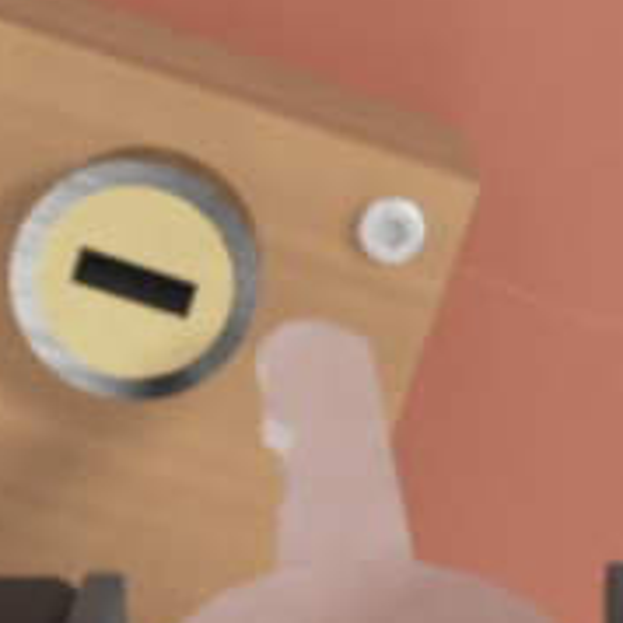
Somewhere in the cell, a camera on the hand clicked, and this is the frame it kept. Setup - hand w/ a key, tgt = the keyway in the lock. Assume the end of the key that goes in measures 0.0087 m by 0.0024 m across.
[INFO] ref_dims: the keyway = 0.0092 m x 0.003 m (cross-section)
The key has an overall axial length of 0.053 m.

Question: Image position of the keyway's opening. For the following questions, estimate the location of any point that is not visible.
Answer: (134, 282)
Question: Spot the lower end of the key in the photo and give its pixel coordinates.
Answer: (303, 334)
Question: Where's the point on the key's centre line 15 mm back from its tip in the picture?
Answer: (324, 462)
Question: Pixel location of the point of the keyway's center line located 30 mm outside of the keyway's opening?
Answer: (78, 389)
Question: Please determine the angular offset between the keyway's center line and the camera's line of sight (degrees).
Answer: 14°
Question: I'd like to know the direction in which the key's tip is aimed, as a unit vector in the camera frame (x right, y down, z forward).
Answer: [-0.15, -0.55, 0.82]
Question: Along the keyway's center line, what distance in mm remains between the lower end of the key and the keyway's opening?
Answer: Unclear when looking along the axis: about 0 to 11 mm. A look from the side would help.
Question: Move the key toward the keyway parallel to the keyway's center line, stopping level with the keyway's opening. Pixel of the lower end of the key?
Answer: (306, 313)
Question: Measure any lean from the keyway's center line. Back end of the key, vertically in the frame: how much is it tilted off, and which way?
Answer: 20°, down
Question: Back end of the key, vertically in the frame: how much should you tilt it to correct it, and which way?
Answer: 20°, up
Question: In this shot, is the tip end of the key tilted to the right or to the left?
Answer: It's tilted to the left.
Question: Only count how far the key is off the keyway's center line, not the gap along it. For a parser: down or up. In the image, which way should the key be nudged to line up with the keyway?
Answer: up
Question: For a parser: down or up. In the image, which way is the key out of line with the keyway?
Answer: down
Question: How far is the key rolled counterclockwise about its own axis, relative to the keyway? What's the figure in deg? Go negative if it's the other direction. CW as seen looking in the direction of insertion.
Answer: 20
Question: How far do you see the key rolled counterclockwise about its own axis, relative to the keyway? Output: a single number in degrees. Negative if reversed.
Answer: 20
